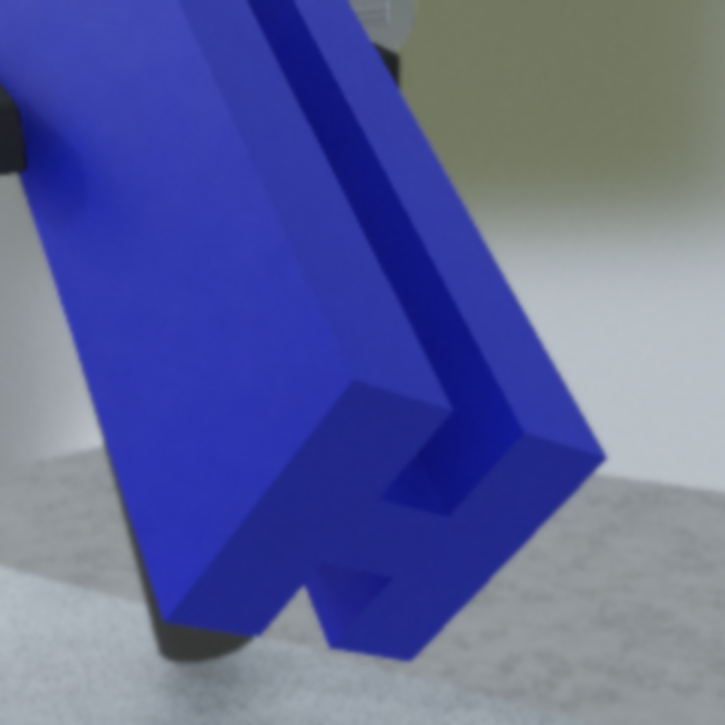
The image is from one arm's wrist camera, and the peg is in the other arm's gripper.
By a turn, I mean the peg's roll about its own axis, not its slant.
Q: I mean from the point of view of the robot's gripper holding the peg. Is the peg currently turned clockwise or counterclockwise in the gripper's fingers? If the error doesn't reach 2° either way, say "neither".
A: Counterclockwise
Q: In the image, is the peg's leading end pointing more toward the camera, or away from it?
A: Toward
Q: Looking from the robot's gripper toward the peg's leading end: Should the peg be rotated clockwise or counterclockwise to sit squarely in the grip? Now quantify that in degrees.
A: Clockwise, 30°
